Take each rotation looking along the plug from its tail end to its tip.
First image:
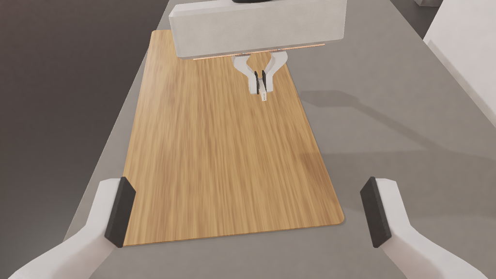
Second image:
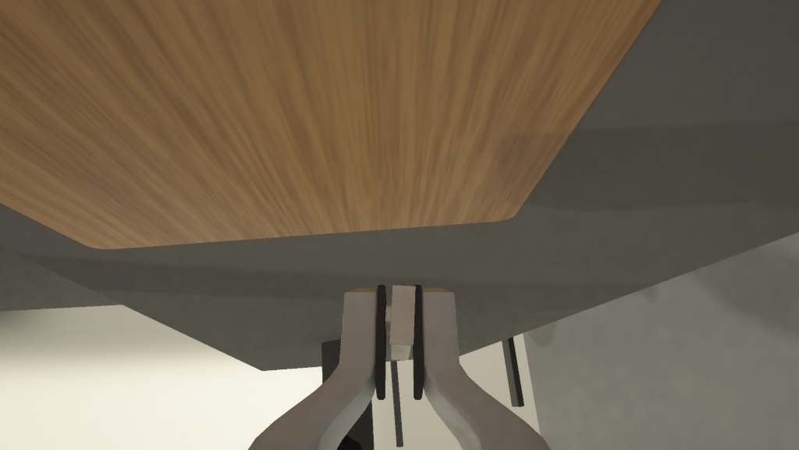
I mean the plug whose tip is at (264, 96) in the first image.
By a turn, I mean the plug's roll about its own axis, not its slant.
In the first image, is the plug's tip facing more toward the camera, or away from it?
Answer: toward
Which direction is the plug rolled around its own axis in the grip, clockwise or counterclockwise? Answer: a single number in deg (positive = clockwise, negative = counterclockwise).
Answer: +3
